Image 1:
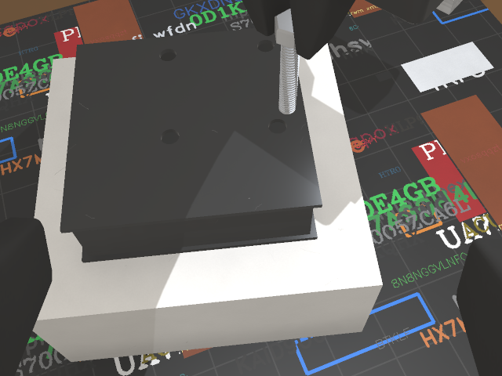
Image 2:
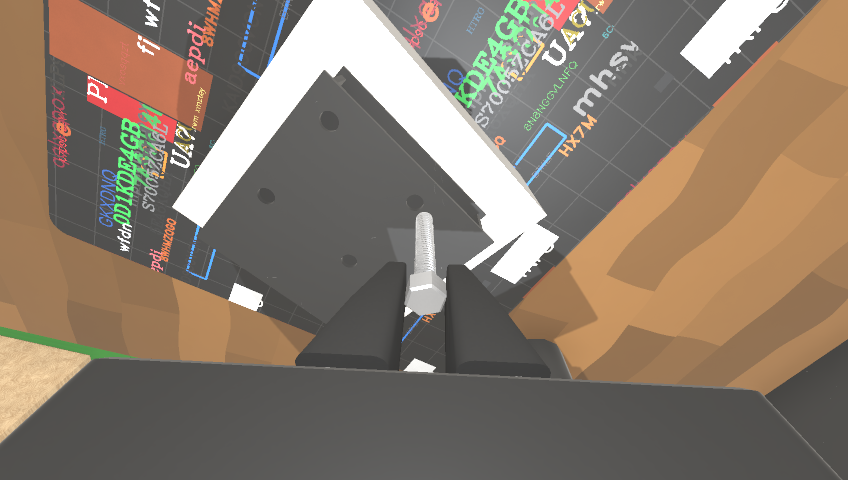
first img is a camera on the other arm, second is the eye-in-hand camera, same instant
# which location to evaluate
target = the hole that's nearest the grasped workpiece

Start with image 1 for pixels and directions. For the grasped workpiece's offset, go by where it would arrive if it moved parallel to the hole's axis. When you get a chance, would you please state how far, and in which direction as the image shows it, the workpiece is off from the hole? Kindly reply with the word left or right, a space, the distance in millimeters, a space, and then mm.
right 4 mm
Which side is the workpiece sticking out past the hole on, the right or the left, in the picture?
right
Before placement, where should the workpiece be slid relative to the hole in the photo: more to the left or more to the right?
It should be slid more to the left.
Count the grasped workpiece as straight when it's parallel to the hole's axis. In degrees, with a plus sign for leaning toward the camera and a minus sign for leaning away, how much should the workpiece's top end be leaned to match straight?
-3°
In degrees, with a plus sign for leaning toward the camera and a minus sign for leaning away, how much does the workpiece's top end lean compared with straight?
+3°
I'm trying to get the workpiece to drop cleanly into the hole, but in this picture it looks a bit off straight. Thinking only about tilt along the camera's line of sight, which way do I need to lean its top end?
Away from the camera
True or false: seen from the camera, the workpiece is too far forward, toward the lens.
True
